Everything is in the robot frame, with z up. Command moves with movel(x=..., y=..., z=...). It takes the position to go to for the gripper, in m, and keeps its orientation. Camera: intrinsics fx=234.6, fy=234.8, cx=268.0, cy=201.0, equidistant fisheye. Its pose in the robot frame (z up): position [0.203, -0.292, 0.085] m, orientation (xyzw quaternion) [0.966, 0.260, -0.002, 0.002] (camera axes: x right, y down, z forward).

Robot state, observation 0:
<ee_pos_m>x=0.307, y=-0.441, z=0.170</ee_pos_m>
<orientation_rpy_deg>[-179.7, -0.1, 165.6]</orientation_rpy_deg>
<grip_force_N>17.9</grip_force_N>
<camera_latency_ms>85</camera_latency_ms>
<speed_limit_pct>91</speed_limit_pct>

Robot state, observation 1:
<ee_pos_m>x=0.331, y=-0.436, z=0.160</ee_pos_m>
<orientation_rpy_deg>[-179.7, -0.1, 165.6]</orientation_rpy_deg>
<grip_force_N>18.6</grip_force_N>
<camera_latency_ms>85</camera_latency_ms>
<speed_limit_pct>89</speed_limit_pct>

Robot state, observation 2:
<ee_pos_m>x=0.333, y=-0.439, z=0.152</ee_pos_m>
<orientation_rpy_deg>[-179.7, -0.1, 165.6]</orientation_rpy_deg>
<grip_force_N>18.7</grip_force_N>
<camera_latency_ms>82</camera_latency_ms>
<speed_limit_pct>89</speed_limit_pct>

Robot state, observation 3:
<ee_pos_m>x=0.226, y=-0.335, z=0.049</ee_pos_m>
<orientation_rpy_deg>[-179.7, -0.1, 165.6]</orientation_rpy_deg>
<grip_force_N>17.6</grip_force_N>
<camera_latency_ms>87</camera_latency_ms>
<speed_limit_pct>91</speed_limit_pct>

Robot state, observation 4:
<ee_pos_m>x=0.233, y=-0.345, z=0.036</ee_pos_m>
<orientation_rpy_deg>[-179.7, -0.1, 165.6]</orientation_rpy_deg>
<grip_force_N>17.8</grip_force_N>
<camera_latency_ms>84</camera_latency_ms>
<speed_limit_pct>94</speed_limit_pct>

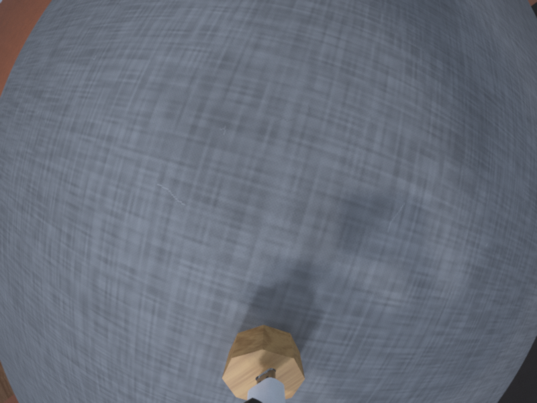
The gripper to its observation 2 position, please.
movel(x=0.333, y=-0.439, z=0.152)

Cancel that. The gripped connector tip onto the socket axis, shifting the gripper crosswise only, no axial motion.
movel(x=0.233, y=-0.345, z=0.036)

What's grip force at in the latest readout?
17.8 N

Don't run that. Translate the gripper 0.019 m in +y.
movel(x=0.233, y=-0.326, z=0.036)
